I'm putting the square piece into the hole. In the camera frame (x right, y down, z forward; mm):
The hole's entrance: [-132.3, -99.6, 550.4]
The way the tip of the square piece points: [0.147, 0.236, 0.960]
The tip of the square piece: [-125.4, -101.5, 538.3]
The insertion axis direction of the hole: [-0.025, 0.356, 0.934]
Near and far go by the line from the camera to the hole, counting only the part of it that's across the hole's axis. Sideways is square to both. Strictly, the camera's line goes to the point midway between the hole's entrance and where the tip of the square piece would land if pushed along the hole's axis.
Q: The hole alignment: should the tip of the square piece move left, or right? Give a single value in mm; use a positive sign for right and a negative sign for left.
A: -5.1

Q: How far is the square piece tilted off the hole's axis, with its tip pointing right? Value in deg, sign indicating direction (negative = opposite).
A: 12

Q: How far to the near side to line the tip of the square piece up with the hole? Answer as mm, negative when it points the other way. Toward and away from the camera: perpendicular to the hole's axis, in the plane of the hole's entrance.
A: -4.8

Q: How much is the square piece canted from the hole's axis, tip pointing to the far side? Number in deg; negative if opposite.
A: 3
